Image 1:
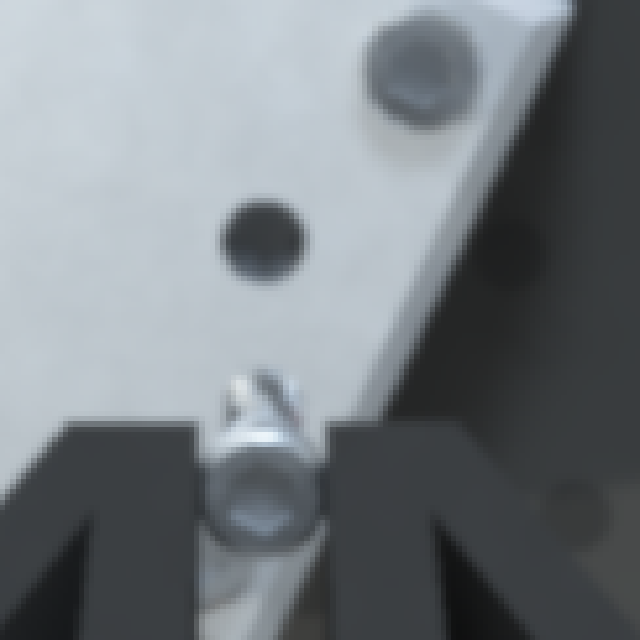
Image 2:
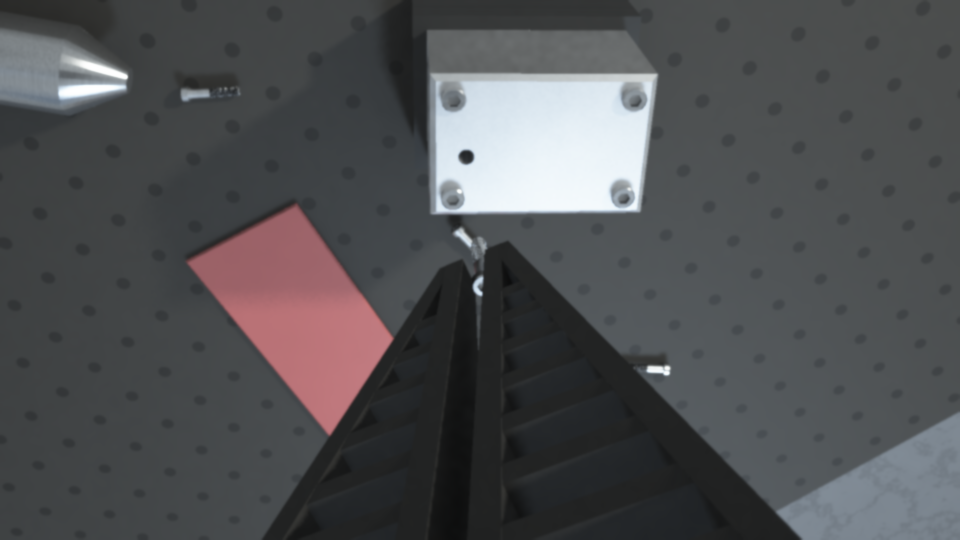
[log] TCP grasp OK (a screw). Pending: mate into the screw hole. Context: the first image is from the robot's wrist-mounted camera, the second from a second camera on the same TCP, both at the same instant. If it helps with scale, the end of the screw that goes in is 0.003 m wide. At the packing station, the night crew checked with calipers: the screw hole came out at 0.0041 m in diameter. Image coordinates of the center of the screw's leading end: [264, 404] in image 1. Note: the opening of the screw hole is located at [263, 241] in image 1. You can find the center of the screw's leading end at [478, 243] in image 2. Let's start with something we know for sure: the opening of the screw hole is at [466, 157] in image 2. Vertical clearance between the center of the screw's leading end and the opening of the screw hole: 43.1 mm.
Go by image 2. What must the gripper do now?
It's lined up and straight, so guide it straight in.

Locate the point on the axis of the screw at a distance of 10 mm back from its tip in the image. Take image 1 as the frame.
[262, 457]

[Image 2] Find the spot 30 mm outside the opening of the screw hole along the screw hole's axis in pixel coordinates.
[473, 213]

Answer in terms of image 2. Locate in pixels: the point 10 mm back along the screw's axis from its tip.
[481, 268]

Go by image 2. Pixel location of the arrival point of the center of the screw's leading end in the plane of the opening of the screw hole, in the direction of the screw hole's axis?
[466, 157]

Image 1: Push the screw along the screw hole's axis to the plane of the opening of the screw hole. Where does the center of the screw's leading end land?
[263, 239]
